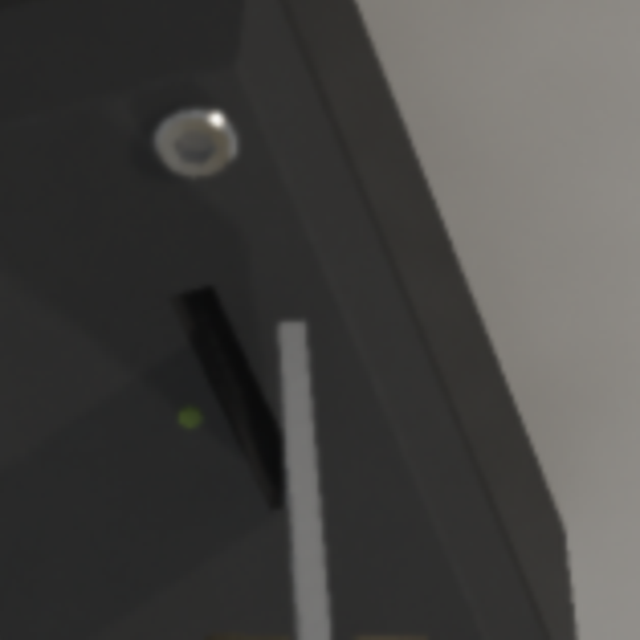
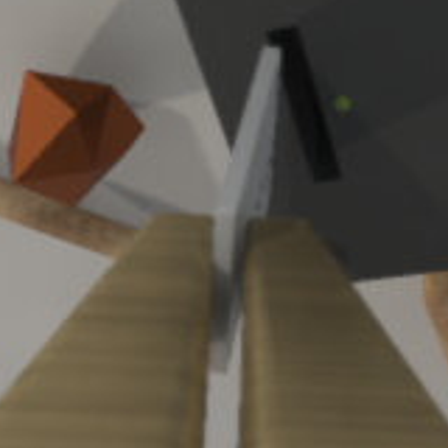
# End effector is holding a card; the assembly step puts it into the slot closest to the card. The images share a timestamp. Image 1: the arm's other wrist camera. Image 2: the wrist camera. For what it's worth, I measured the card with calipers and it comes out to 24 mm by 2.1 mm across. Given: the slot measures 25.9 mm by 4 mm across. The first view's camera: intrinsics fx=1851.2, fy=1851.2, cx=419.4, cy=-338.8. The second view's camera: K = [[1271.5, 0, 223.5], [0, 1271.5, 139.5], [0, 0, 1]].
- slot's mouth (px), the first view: [242, 401]
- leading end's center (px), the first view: [296, 421]
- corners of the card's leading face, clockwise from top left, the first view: [278, 321], [304, 319], [312, 515], [288, 517]
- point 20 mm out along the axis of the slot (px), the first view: [225, 597]
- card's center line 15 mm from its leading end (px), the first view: [307, 578]
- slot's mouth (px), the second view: [306, 108]
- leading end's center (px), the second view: [266, 126]
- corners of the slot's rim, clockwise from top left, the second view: [265, 31], [297, 25], [342, 179], [313, 183]
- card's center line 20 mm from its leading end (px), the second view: [240, 226]
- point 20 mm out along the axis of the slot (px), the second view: [299, 217]
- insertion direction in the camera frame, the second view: [0.09, -0.65, 0.75]
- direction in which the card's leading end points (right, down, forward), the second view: [0.18, -0.58, 0.79]
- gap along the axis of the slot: 3.2 mm
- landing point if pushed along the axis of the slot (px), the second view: [268, 110]
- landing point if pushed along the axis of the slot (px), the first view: [297, 393]
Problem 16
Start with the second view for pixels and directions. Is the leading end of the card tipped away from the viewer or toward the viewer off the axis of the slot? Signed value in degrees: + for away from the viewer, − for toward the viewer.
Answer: +4
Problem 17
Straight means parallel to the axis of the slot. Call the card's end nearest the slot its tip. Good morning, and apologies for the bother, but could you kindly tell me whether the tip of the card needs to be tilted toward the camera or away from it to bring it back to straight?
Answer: Toward
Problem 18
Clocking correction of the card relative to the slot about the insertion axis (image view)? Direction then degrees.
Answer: CCW 17 deg
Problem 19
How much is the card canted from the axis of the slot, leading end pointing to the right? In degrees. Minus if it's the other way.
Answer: +5
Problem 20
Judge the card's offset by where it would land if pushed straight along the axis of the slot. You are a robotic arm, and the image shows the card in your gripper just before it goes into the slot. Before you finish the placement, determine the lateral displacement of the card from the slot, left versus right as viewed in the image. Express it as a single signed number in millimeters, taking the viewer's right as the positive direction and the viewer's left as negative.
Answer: -4.8 mm
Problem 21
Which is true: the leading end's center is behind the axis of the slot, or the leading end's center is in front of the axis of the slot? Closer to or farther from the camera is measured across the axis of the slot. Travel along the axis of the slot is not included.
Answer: behind
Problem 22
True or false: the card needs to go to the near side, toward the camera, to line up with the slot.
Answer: True
